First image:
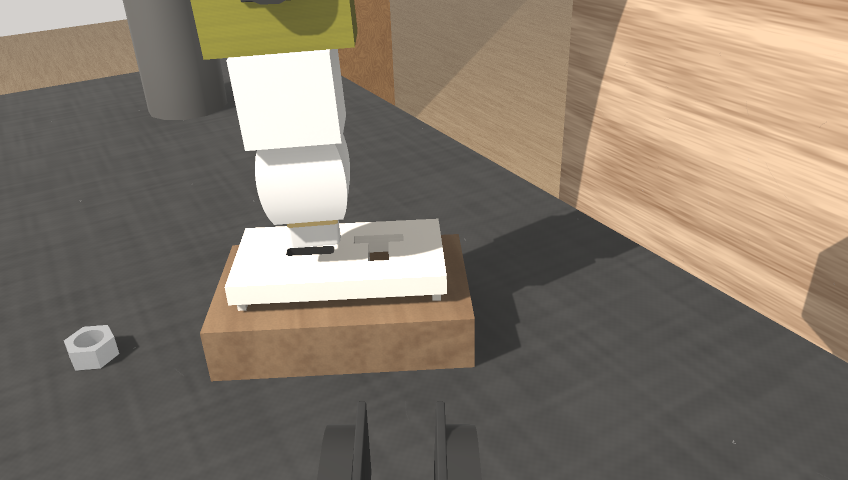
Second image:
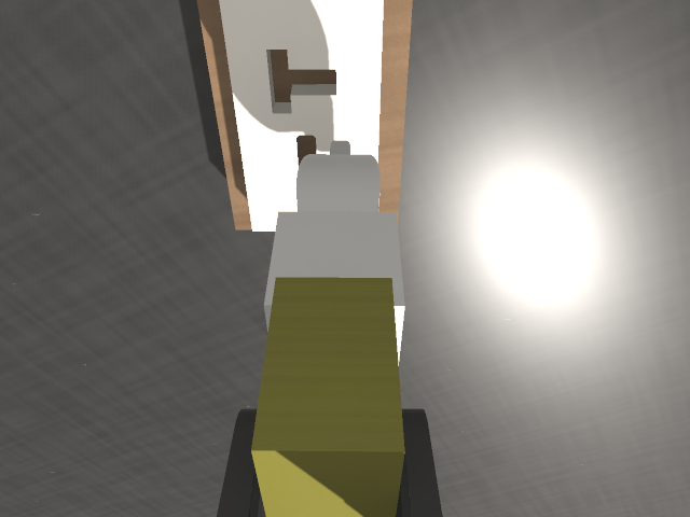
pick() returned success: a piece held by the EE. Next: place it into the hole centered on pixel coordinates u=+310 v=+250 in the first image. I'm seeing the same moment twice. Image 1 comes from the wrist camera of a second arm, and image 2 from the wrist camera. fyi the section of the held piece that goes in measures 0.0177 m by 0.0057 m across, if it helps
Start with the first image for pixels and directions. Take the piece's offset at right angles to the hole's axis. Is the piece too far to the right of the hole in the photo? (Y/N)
Y
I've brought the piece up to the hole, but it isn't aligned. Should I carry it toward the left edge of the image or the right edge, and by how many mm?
The left edge, 2 mm
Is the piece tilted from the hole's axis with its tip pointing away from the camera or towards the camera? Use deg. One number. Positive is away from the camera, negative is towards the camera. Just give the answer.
-1
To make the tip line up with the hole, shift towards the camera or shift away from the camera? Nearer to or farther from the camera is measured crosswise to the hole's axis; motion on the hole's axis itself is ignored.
Away
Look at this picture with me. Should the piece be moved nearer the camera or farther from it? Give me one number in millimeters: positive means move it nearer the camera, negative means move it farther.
-11 mm
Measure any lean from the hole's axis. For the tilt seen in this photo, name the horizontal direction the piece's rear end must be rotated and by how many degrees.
Right, 2°
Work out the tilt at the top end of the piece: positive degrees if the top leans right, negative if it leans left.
-2°
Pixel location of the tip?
(316, 242)
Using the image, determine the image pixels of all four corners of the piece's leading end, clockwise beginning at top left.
(293, 240), (340, 237), (339, 244), (291, 248)
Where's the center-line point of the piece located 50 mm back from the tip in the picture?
(294, 108)
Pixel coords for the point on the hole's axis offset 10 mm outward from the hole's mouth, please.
(307, 227)
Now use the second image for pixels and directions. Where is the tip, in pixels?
(340, 165)
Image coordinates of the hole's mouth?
(307, 160)
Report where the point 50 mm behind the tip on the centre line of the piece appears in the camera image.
(337, 285)
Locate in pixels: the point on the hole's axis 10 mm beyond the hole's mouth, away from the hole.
(305, 178)
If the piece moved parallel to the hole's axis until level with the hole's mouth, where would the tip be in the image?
(340, 149)
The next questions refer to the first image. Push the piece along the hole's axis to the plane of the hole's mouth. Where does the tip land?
(319, 264)
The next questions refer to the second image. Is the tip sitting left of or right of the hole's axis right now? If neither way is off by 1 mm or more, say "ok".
Right
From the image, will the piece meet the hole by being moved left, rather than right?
Yes
